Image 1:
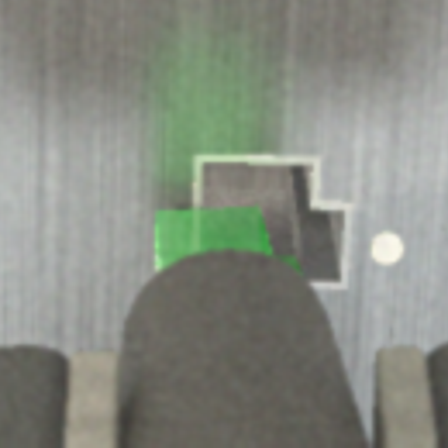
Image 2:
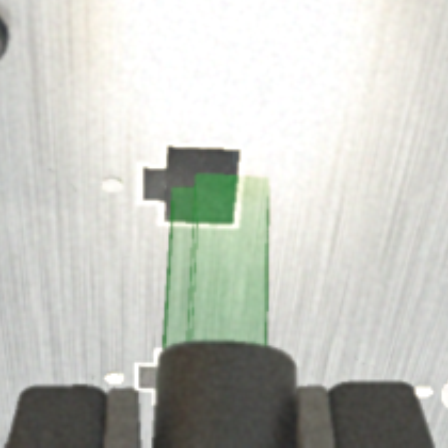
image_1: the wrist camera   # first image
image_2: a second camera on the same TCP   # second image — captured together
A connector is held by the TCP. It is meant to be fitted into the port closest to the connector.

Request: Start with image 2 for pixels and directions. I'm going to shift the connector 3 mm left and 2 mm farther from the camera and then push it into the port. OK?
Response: Not yet. Swing the connector's tail end 2 degrees right and 15 degrees closer to the camera, pivoting on its tip. Turn it 3 degrees clockwise, as seen from its tail end. Then make that move, and push it straight in.
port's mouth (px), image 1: [253, 244]
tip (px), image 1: [209, 298]
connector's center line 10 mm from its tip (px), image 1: [221, 367]
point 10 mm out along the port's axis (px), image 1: [263, 348]
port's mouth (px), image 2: [201, 186]
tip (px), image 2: [232, 197]
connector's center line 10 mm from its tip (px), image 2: [228, 306]
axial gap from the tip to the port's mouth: 3 mm
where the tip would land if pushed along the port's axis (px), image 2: [232, 174]
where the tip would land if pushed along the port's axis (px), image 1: [208, 271]
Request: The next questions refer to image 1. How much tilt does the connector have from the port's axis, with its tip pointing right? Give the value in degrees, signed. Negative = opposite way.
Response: -3
